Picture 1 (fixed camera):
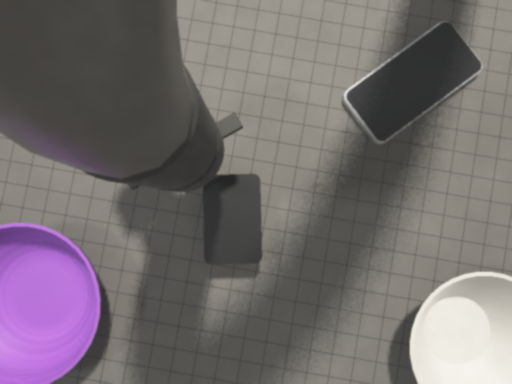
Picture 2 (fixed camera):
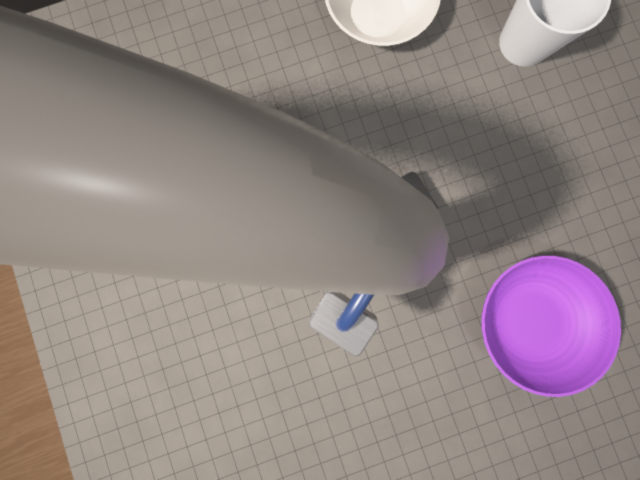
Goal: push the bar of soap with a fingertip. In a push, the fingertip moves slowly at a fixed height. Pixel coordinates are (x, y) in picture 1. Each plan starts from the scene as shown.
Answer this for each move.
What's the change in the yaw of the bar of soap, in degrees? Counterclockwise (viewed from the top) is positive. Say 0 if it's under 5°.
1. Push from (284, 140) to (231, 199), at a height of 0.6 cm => 18
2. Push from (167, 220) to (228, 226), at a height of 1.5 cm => 16
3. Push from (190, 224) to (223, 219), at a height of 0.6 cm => 0
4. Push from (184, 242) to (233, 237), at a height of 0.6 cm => 32
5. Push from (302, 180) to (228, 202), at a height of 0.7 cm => 35
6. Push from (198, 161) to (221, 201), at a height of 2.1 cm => 0
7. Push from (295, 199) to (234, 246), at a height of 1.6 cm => -35
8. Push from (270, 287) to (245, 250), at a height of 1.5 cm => 0
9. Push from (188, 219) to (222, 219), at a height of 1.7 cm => 0
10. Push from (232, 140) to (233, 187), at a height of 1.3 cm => 0
